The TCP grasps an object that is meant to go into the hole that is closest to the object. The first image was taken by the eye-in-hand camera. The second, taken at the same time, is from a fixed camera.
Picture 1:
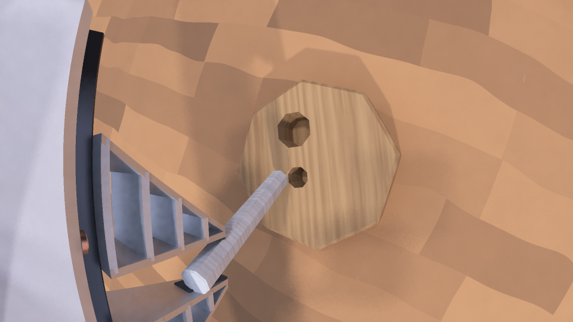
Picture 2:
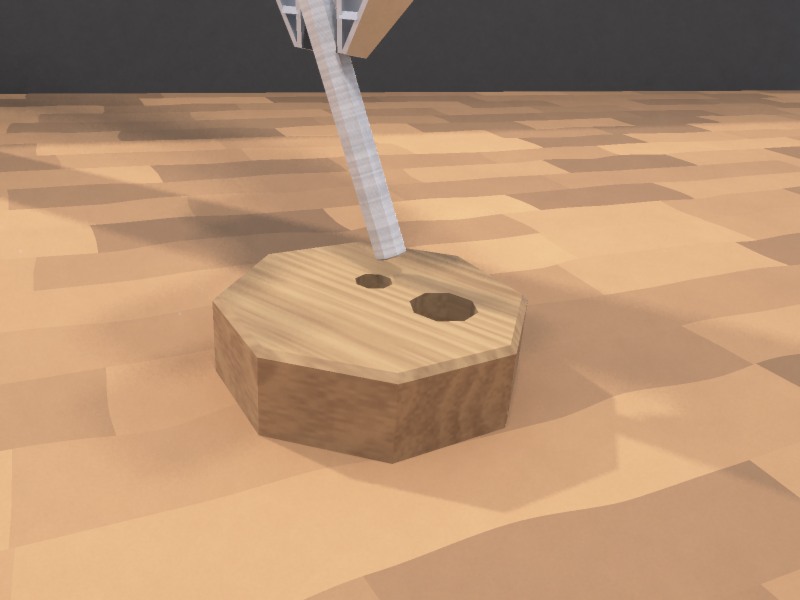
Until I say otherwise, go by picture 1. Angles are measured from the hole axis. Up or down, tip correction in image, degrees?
Down 22°
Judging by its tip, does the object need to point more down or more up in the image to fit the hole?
down
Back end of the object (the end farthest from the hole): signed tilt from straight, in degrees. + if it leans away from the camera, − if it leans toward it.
-4°
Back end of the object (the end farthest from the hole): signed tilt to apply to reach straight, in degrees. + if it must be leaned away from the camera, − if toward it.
4°
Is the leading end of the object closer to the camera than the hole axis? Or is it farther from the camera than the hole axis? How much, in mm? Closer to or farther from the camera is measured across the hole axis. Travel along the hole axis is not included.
8.1 mm farther
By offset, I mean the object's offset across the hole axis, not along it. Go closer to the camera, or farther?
Closer.
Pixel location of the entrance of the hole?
[297, 177]
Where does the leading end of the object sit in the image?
[278, 178]
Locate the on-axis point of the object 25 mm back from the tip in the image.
[261, 200]
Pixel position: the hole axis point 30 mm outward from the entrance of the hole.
[271, 179]
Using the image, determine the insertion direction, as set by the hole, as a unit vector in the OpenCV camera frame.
[0.42, 0.02, 0.91]
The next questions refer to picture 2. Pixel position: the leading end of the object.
[391, 255]
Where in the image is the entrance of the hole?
[373, 281]
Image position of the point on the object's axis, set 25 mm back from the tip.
[368, 178]
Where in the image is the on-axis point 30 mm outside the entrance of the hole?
[379, 187]
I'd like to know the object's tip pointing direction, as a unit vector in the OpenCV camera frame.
[0.28, 0.93, 0.24]
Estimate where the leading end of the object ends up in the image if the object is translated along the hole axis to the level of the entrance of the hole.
[390, 274]
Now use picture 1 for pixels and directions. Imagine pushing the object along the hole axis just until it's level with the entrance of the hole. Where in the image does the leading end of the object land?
[284, 178]
